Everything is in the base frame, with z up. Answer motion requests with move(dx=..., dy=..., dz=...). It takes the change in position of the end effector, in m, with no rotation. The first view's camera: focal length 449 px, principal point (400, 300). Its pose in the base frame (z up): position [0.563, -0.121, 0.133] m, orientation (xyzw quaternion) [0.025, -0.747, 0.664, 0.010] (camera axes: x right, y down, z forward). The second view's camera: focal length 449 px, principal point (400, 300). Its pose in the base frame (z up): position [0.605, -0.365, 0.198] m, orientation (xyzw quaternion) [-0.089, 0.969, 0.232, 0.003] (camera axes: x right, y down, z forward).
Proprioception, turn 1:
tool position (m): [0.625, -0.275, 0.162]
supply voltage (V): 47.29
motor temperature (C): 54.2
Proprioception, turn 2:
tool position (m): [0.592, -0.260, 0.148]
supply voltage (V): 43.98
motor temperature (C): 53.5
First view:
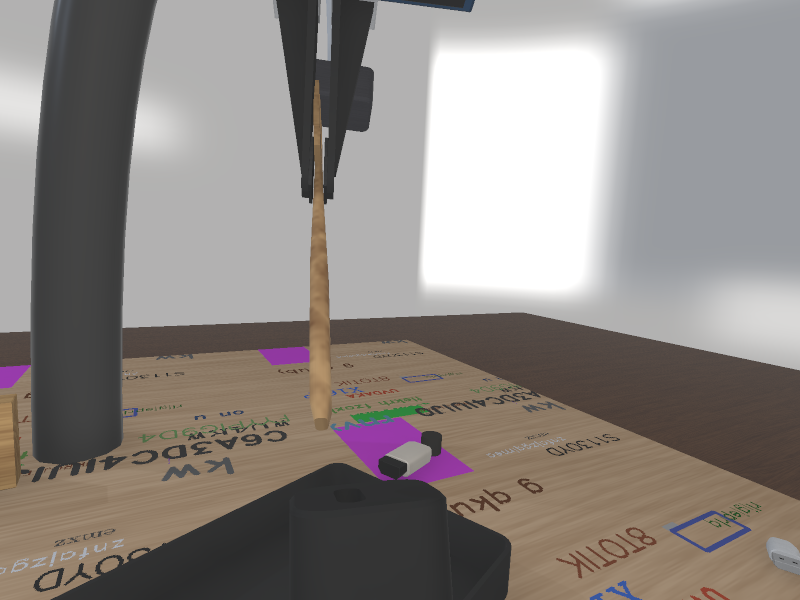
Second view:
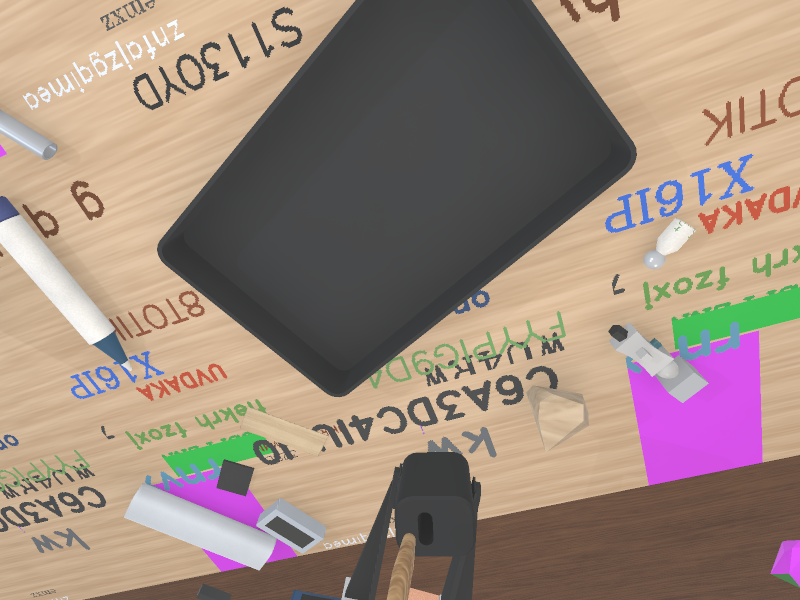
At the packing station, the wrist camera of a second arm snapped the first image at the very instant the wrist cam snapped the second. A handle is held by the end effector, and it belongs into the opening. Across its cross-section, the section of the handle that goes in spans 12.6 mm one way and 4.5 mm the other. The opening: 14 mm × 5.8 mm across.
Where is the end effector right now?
[0.592, -0.260, 0.148]
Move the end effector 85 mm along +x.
move(dx=0.085, dy=0.000, dz=0.000)
